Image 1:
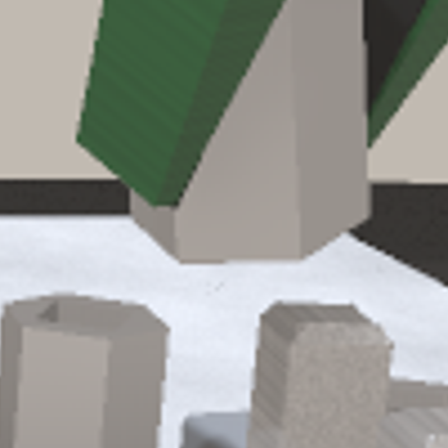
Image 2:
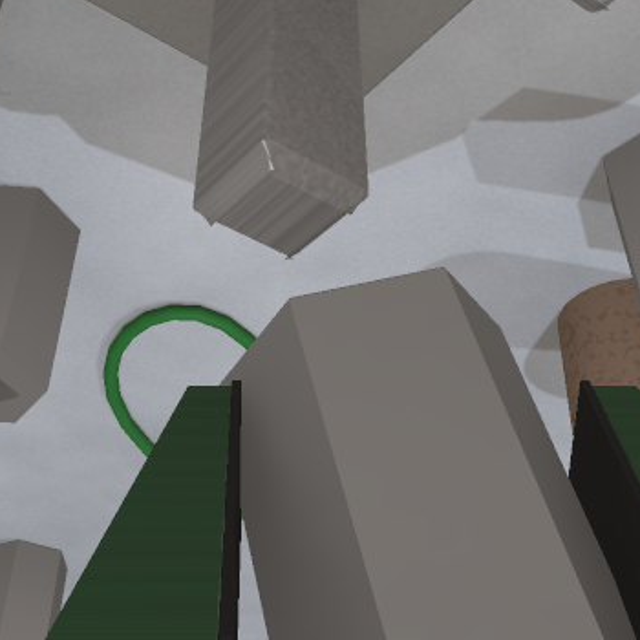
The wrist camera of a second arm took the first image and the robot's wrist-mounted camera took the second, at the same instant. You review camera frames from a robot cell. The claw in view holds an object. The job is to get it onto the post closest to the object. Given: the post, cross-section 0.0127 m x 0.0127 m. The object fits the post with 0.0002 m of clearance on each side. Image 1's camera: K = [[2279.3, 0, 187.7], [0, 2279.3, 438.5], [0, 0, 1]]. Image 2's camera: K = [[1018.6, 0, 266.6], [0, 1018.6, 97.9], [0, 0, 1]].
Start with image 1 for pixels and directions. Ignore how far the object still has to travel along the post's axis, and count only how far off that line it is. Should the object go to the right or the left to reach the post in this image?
The right
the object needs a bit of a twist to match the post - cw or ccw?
cw
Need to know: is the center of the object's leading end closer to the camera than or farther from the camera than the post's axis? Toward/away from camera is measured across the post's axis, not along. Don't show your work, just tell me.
Closer
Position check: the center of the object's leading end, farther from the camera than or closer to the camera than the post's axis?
Closer
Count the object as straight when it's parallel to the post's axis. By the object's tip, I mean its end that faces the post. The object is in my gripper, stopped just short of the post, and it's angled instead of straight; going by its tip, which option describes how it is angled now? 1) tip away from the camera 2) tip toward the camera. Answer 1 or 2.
1
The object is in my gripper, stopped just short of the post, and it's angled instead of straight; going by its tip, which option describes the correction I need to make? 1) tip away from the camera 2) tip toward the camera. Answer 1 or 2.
2
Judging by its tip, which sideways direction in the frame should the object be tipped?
Left
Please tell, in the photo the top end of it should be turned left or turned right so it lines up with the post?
right
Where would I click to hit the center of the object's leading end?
(249, 220)
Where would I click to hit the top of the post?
(327, 313)
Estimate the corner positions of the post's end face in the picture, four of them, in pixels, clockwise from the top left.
(271, 300), (354, 302), (385, 326), (299, 324)
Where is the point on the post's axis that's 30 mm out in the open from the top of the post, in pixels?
(358, 55)
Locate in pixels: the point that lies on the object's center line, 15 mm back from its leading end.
(242, 96)
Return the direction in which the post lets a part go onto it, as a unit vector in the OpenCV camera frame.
[-0.10, 0.95, 0.31]
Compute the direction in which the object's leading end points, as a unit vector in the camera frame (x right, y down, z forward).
[0.07, 0.87, 0.48]
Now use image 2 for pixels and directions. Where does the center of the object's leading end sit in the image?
(360, 355)
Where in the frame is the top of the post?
(279, 216)
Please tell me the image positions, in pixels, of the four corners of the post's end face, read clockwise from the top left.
(203, 222), (267, 164), (357, 210), (290, 264)
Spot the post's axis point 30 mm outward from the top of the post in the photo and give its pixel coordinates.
(271, 532)
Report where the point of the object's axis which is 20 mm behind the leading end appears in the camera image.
(432, 573)
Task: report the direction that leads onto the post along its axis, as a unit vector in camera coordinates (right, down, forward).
[0.03, -0.69, 0.72]
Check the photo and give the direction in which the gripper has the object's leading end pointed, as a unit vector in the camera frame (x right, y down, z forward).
[-0.22, -0.68, 0.70]
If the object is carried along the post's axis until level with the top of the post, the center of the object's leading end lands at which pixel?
(356, 263)
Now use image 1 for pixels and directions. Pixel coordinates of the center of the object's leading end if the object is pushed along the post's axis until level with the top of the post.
(240, 309)
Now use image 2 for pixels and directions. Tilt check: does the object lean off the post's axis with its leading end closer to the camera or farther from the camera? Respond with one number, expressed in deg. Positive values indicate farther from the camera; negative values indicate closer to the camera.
-1
